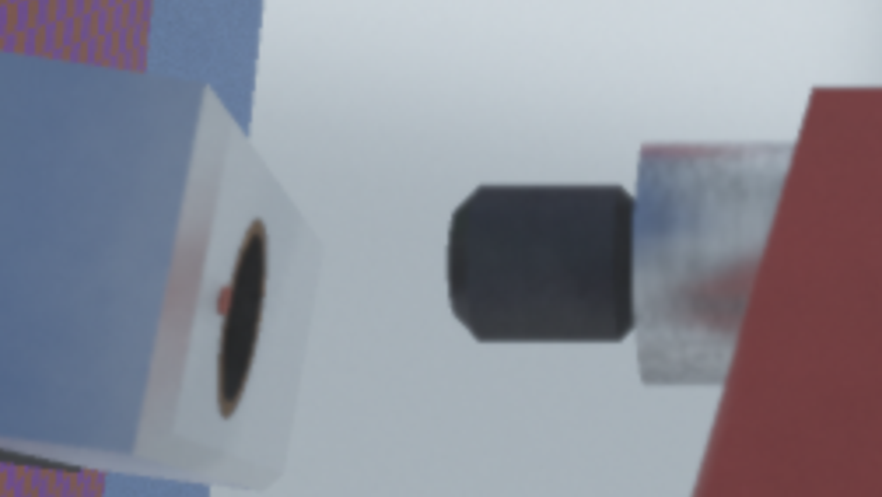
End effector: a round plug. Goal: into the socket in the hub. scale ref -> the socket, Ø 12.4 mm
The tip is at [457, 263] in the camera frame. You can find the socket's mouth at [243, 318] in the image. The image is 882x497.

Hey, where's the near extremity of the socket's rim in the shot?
[225, 317]

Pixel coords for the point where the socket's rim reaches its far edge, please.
[258, 318]

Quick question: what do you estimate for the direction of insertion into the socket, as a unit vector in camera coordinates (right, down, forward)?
[-0.98, -0.15, -0.09]

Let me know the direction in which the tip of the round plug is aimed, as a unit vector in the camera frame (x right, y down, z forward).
[-1.00, 0.00, 0.01]

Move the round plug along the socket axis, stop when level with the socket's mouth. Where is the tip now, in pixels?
[262, 235]

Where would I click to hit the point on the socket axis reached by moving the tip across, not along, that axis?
[441, 346]

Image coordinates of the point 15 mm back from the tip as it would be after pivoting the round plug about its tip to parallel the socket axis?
[656, 292]

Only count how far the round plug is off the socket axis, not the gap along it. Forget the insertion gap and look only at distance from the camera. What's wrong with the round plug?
Too far from the camera.

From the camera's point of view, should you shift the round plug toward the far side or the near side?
The near side

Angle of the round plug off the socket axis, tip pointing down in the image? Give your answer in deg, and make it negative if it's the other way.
8

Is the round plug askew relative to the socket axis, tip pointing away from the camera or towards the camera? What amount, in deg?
6° away

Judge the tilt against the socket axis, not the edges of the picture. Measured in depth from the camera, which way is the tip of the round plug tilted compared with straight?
Away from the camera
